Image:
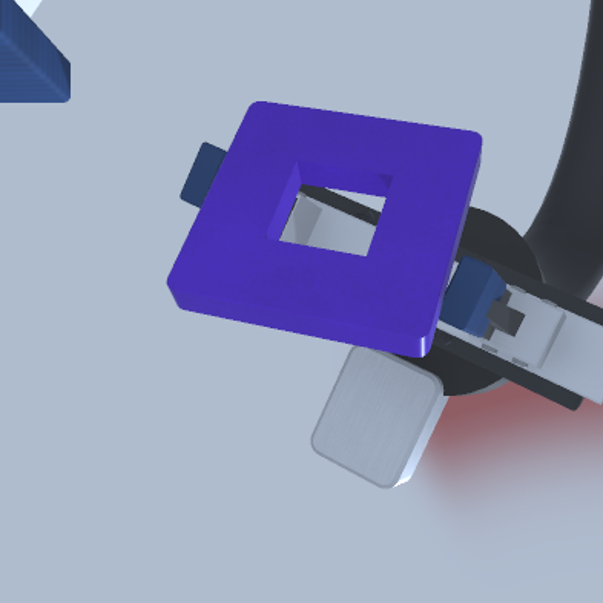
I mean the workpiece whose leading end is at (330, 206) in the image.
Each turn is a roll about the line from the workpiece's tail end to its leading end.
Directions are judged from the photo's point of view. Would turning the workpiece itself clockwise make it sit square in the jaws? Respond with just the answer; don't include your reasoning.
Yes
